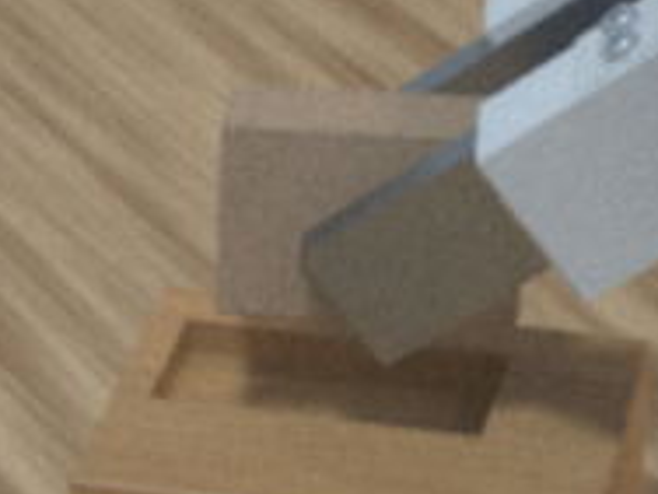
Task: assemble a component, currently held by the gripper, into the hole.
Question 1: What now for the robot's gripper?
Swing the component's top 9° towards the camera, pivoting on its lower end. Roll it 8° clockwise, as seen from its top. Move the component 5 mm left. Then push it straight in.

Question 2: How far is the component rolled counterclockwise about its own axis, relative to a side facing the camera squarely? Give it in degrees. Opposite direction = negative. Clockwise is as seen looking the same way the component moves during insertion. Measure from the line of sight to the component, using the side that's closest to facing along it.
-2

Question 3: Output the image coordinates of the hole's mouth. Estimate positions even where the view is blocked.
[330, 376]

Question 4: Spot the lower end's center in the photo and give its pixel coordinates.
[368, 301]

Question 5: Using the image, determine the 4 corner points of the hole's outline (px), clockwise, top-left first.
[186, 319], [509, 356], [481, 437], [148, 397]

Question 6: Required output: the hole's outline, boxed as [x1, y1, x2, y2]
[148, 319, 509, 437]

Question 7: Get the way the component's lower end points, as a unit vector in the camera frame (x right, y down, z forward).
[-0.01, 0.91, 0.41]

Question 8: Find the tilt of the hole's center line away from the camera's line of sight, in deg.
60°

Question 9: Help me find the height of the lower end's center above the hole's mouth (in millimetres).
12 mm

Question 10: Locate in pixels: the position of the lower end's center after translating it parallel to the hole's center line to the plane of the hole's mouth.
[366, 372]

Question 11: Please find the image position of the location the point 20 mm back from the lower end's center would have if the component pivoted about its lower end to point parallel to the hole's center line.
[371, 184]
